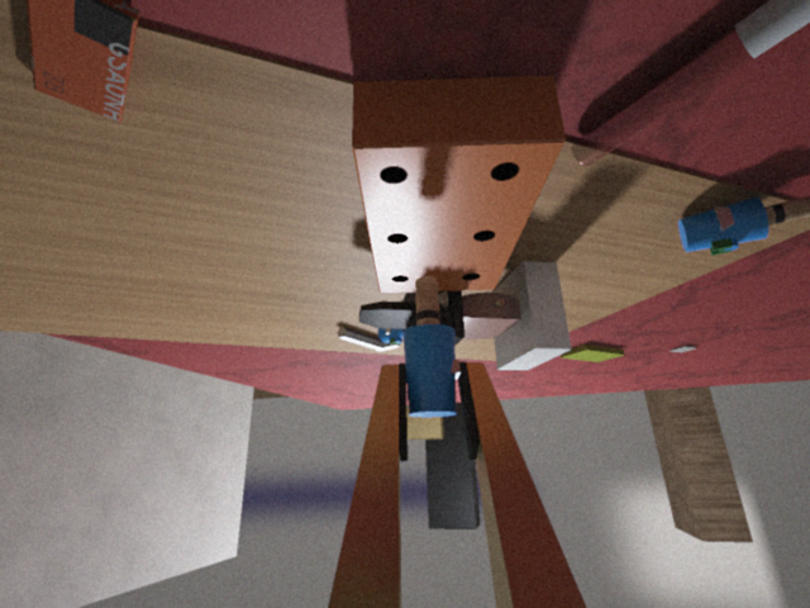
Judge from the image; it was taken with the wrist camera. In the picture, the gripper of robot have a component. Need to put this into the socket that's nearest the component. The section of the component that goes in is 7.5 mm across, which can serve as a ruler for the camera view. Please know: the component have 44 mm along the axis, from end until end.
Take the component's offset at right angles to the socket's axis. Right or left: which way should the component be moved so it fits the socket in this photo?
left

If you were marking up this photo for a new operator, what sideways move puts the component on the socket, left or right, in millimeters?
Left, 9.3 mm
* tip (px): [426, 280]
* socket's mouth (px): [397, 238]
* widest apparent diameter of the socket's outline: 22 px
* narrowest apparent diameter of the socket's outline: 11 px
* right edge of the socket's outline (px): [408, 238]
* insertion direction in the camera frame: [-0.02, -0.94, 0.35]
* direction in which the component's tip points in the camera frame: [-0.02, -0.93, 0.36]

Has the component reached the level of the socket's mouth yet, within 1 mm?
no
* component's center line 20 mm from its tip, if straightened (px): [429, 338]
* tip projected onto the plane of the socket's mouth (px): [424, 239]
